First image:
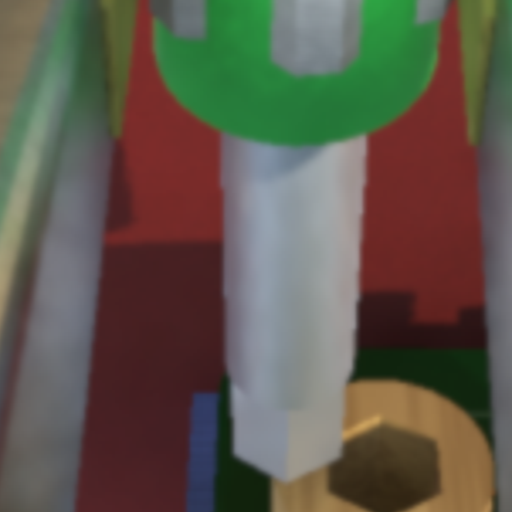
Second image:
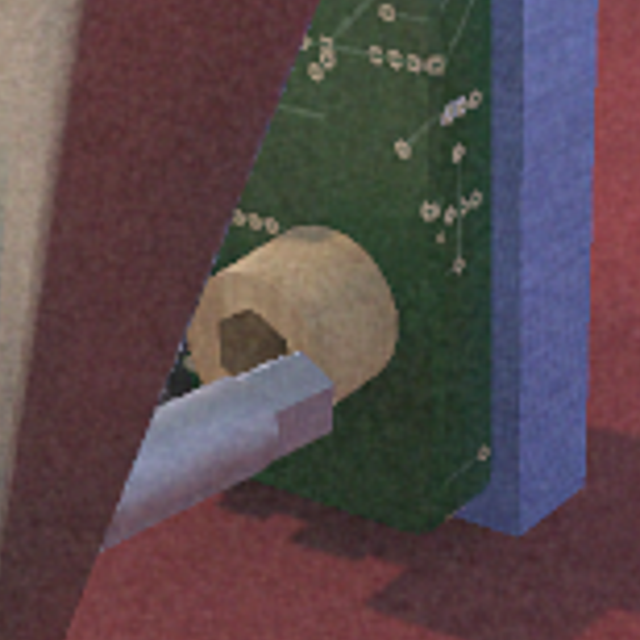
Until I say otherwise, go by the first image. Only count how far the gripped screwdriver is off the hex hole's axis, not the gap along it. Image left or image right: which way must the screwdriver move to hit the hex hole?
Image right

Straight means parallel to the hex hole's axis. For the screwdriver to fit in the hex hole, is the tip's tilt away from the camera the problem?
Yes

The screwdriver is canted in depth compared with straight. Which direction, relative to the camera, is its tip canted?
Away from the camera

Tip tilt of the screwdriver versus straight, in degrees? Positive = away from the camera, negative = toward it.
+7°

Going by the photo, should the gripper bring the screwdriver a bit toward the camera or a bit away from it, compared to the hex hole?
A bit toward the camera, 1.2 mm.
